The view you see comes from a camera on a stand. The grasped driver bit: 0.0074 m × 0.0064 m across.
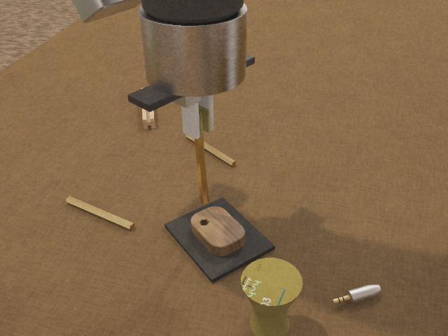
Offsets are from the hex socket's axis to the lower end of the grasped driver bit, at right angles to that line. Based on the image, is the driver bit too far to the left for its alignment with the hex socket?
No
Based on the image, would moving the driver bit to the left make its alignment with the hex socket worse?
No
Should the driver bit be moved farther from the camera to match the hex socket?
No
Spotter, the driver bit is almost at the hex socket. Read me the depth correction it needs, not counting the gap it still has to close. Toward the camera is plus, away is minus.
+12 mm
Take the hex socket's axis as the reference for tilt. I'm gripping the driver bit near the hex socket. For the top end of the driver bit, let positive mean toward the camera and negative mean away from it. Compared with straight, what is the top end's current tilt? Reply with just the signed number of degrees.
-4
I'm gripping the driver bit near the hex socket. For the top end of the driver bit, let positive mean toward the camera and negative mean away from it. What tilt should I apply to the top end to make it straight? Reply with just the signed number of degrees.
4
